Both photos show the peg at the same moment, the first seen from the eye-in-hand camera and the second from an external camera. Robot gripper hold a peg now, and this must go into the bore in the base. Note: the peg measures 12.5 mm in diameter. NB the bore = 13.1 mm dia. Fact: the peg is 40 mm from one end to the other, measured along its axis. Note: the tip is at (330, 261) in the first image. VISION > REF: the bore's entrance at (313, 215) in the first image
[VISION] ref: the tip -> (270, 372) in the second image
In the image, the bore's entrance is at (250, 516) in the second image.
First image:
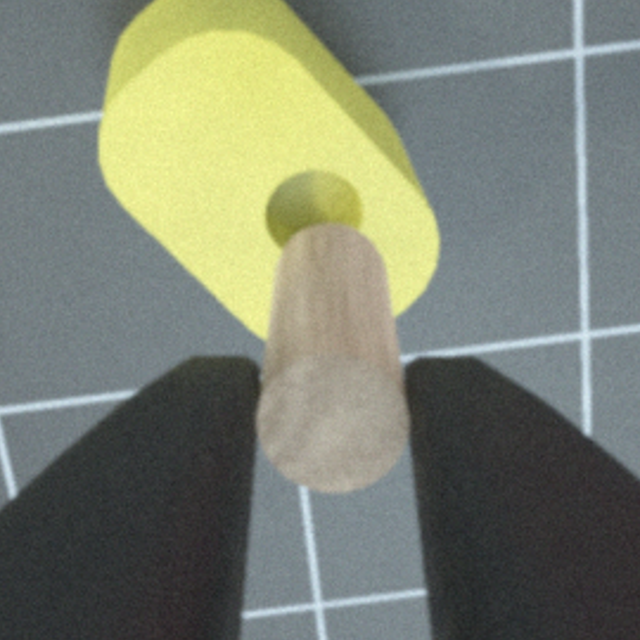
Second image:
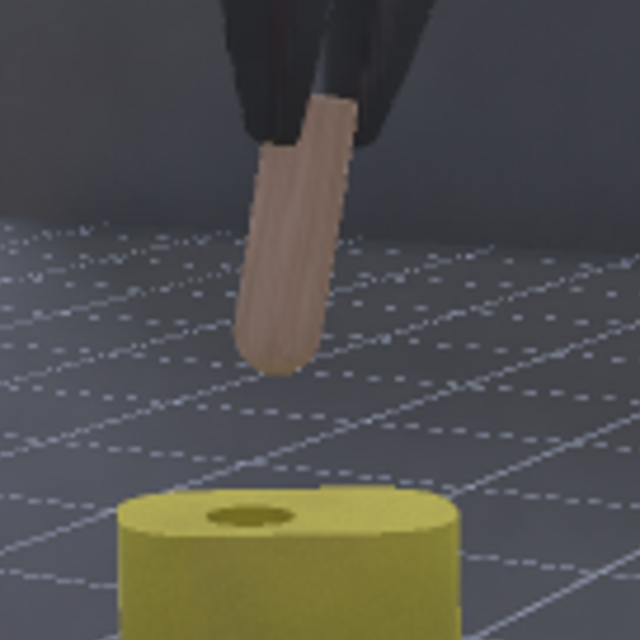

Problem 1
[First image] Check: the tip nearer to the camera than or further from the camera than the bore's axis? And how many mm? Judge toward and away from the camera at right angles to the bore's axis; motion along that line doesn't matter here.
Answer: 4.1 mm nearer
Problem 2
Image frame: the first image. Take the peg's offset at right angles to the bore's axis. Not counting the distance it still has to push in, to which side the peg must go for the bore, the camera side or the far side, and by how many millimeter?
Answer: To the far side, 4.1 mm.
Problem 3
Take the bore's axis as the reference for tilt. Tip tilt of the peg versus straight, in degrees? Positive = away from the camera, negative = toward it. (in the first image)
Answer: +9°
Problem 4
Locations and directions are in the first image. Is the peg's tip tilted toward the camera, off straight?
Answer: No.
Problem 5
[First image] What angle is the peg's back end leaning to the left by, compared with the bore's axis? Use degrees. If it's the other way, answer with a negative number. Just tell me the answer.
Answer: 4
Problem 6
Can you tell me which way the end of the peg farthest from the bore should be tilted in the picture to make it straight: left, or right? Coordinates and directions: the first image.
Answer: Right
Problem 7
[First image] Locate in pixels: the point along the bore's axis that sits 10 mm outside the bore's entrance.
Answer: (321, 249)
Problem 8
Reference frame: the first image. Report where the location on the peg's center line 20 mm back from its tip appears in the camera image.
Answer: (331, 329)
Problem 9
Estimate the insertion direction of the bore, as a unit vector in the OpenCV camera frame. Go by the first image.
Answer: [-0.04, -0.37, 0.93]
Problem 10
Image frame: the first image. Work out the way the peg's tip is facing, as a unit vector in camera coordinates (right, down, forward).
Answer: [0.07, -0.23, 0.97]
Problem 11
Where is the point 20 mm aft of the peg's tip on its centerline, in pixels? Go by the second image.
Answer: (292, 235)
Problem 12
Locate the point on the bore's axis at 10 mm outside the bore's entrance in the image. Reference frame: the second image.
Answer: (248, 447)
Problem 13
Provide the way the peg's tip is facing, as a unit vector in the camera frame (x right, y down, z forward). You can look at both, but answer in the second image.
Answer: [-0.15, 0.99, 0.05]
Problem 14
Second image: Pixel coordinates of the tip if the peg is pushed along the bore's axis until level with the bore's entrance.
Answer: (274, 519)
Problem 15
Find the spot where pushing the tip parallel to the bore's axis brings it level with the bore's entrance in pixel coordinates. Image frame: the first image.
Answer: (312, 186)
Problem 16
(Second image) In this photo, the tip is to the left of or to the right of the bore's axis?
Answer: right
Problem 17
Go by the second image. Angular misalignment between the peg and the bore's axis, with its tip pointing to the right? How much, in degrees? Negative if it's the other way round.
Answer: -10
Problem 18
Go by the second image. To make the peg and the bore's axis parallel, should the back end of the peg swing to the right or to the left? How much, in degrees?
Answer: 10 deg left
